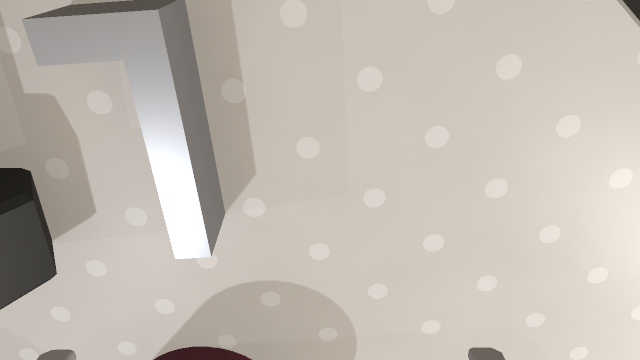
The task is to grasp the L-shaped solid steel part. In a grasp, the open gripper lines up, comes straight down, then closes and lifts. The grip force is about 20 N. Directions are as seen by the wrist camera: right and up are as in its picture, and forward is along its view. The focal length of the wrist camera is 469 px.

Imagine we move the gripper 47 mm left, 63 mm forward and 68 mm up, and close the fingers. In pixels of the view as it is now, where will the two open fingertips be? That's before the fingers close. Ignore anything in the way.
(35, 99) and (282, 99)

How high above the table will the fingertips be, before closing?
24 mm

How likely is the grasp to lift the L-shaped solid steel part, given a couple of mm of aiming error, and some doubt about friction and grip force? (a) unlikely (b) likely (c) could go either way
b

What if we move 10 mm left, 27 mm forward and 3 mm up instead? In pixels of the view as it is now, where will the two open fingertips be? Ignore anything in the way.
(90, 307) and (403, 306)

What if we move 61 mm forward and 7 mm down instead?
(165, 311) and (414, 310)

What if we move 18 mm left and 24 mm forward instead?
(54, 322) and (374, 320)

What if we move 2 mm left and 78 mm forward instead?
(173, 280) and (399, 279)

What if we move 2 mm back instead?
(70, 358) and (471, 356)
